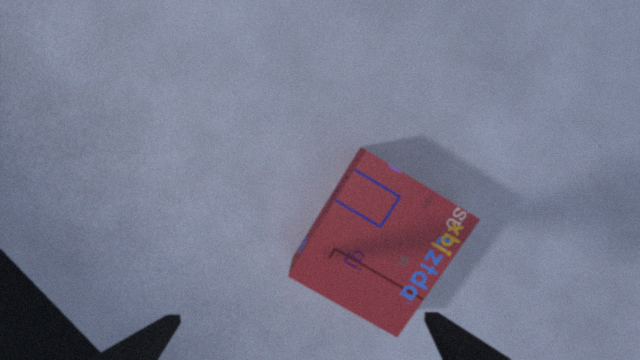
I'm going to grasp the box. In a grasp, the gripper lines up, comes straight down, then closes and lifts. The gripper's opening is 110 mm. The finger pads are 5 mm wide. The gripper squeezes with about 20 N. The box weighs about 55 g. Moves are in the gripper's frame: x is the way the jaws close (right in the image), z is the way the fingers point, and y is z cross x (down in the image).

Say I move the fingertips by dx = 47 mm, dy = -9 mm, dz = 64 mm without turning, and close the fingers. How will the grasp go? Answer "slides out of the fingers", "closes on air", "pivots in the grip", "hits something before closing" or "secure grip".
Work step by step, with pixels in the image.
Open fingertips: (295, 246) and (468, 244)
Their height above the table: 20 mm
Way in: clear.
The fingers overlap it by 10 mm from their tips.
Width at the pads: 96 mm
Once gripped, the pads press on it about 30° from head-on.
Weight: about 55 g
Center of mass: (378, 239), 4 mm horizontally from the middle of where it's gripped
The pads can hold that.
Answer: secure grip
